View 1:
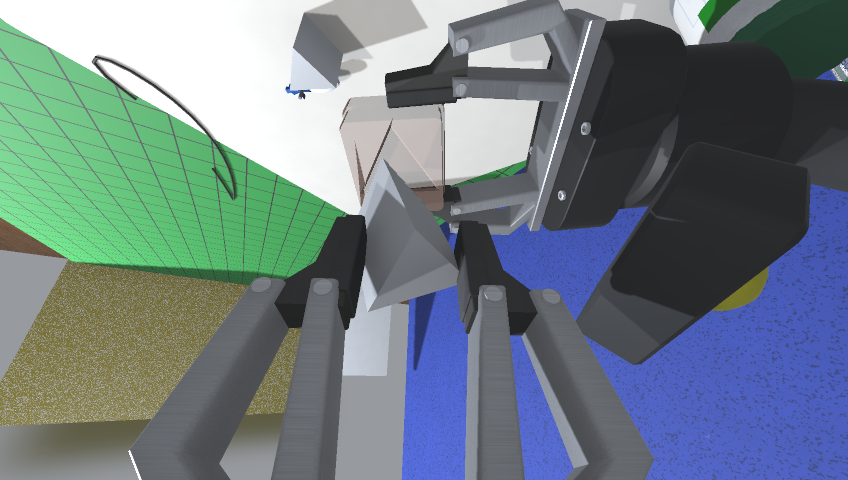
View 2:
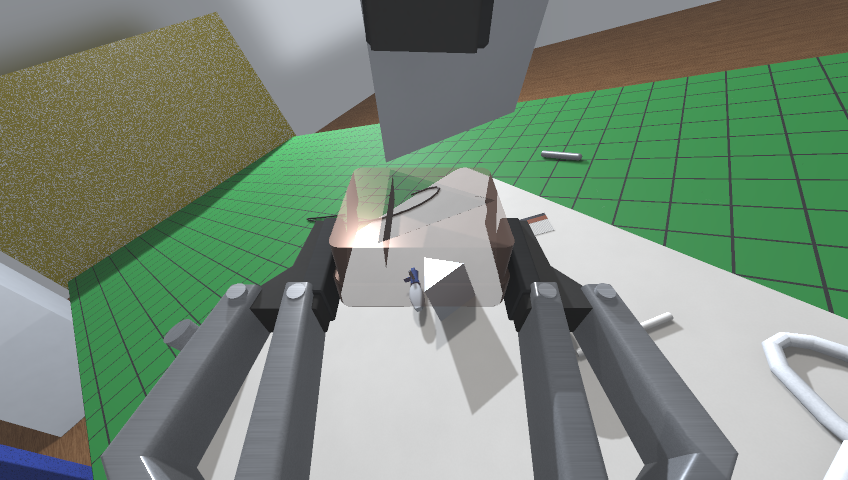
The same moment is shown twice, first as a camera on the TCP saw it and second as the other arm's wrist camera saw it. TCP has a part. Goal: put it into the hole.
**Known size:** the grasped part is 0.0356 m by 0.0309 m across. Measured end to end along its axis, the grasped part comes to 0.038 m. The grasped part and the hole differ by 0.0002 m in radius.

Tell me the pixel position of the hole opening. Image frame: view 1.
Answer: (397, 172)
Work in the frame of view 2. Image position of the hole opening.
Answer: (421, 200)
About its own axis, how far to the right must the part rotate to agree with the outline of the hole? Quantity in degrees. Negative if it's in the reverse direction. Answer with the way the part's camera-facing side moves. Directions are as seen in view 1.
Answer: -1.3
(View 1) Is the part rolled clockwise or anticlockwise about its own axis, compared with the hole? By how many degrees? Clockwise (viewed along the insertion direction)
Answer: Clockwise, 1.3°
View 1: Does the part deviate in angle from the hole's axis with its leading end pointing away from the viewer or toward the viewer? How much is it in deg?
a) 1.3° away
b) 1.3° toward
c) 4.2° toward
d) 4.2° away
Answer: d
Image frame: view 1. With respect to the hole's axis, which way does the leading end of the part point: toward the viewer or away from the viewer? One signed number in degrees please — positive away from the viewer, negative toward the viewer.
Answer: 4.2
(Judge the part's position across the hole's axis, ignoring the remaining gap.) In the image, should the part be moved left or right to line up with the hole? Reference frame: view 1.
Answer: Right
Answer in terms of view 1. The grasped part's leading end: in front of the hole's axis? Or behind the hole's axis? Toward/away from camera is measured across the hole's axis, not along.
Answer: In front
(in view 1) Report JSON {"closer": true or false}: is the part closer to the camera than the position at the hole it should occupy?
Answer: {"closer": true}
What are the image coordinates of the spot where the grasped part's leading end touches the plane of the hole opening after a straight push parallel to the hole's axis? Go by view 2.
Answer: (430, 198)
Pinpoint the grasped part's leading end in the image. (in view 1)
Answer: (389, 203)
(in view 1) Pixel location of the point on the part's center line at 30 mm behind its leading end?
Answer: (411, 258)
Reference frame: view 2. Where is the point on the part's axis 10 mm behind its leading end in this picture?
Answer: (433, 71)
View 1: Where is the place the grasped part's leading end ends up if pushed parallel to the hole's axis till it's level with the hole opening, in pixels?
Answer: (394, 167)
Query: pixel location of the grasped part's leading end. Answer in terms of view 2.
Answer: (432, 110)
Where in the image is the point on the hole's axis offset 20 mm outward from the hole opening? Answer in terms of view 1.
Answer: (393, 199)
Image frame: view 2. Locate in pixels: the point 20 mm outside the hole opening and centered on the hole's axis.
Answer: (421, 137)
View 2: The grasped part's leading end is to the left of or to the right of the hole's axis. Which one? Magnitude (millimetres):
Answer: Right, 3 mm
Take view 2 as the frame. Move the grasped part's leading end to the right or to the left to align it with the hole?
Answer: Left
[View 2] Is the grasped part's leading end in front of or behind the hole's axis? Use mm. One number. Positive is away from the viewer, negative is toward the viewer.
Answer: 1
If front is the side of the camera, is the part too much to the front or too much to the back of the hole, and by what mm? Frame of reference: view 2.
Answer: Too much to the back, 1 mm.
